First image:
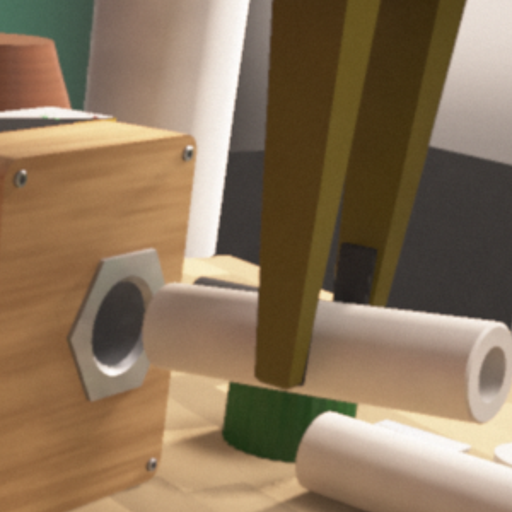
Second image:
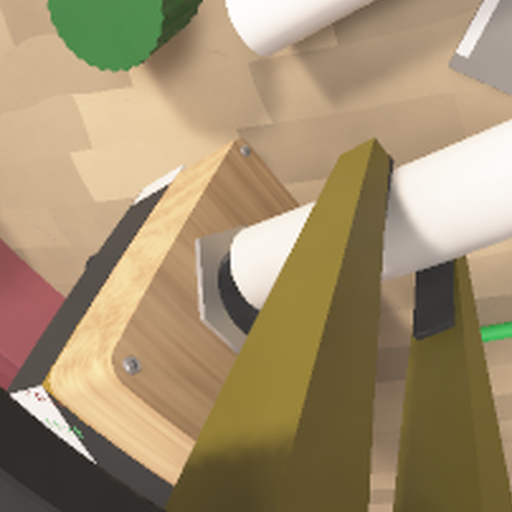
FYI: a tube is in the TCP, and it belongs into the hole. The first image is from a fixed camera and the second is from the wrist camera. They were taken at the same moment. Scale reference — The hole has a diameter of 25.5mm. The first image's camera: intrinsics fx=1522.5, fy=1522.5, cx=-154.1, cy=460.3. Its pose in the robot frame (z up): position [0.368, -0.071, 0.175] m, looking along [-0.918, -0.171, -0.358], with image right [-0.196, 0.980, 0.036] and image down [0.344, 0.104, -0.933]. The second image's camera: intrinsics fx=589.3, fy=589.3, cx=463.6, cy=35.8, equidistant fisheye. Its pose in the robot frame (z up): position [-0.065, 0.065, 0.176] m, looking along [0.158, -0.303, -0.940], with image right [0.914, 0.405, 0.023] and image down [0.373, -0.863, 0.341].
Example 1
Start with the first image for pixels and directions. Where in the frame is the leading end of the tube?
[169, 326]
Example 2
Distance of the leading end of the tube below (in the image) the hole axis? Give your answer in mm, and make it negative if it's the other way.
-3
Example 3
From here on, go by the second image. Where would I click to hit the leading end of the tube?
[262, 269]
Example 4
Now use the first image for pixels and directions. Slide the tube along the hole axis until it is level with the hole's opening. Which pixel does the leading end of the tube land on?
[139, 318]
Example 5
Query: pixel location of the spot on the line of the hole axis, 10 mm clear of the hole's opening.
[151, 333]
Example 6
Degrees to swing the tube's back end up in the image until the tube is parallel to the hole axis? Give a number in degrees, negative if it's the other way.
-6
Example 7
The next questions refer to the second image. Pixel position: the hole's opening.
[253, 294]
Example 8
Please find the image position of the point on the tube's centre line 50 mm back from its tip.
[411, 218]
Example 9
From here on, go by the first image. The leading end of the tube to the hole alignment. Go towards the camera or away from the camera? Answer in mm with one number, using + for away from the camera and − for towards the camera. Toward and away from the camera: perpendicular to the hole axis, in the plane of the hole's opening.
-7
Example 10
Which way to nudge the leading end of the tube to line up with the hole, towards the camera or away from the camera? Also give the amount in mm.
Towards, 7 mm
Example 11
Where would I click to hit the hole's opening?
[123, 325]
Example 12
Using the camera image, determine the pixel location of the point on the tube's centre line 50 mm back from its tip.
[323, 349]
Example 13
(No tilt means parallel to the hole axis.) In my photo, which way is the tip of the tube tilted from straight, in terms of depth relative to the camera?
Away from the camera
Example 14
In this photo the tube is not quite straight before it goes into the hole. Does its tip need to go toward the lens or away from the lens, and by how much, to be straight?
Toward the lens, 3°
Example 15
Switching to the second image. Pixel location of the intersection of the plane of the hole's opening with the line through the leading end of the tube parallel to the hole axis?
[236, 280]
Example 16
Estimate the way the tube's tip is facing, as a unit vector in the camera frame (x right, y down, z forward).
[-0.87, 0.43, 0.25]
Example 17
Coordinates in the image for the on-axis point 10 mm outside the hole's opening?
[278, 284]
